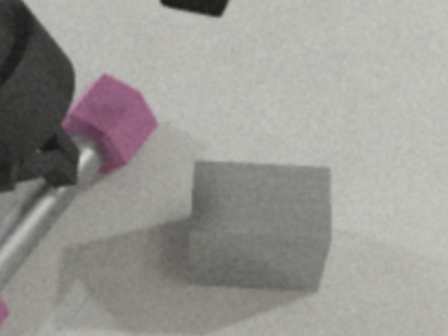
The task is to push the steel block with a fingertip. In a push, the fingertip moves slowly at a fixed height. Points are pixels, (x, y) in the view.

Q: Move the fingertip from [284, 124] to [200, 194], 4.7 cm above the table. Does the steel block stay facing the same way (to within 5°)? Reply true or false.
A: false
